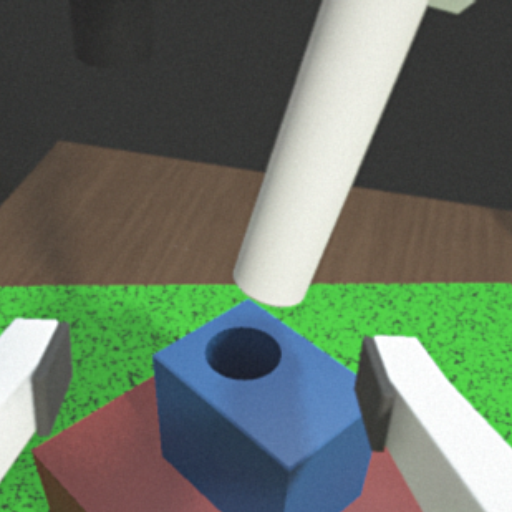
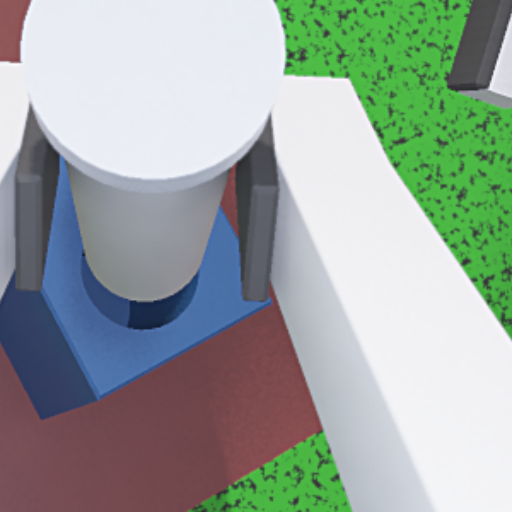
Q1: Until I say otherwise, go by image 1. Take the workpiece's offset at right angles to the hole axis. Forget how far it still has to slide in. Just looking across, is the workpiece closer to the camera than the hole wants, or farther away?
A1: farther away

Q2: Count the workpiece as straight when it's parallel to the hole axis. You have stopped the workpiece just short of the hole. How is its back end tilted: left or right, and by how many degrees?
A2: Right, 15°

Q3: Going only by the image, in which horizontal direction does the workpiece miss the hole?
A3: Rightward

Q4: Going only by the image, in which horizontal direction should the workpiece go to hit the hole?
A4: Leftward

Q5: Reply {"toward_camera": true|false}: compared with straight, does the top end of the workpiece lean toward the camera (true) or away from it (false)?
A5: {"toward_camera": false}

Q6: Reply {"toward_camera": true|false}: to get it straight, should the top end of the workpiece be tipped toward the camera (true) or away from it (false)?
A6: {"toward_camera": true}

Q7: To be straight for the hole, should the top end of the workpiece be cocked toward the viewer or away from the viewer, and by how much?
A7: Toward the viewer, 7°
